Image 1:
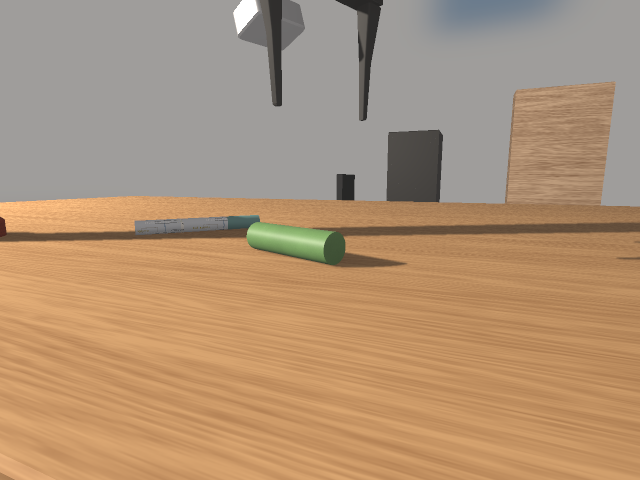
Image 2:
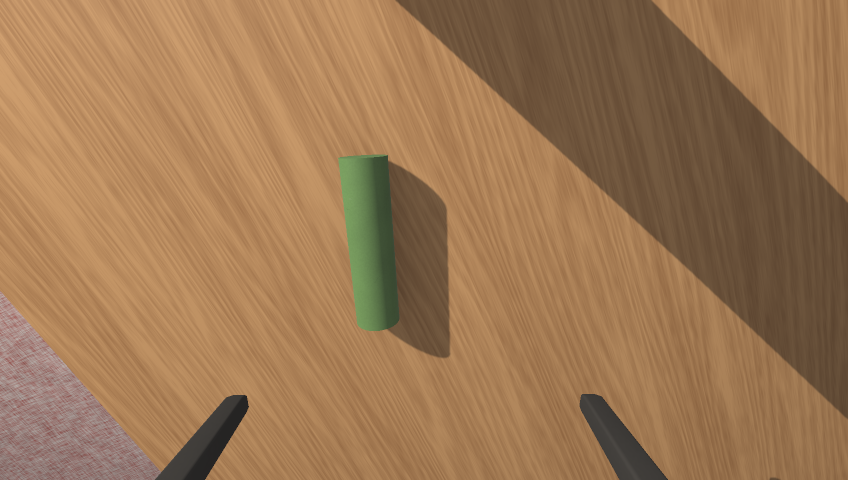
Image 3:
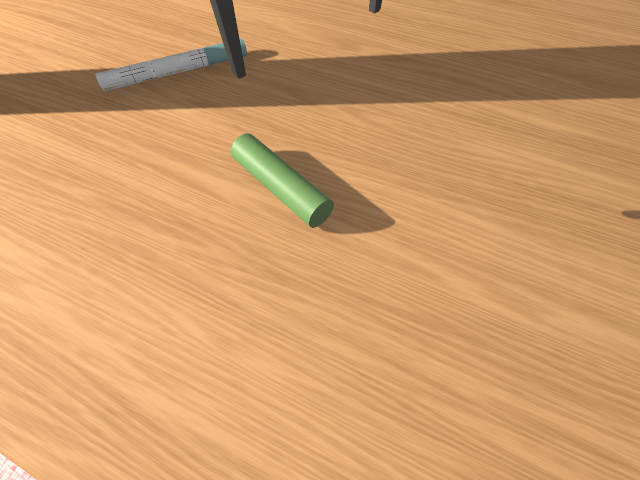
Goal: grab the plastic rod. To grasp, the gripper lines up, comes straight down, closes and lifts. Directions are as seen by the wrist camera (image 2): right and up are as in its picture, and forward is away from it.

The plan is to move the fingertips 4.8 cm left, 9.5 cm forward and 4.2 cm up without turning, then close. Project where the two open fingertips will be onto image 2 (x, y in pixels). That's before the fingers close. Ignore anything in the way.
[249, 240] and [410, 240]

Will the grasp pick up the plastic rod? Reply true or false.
true

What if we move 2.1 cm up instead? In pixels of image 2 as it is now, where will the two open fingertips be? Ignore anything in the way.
[247, 323] and [580, 322]
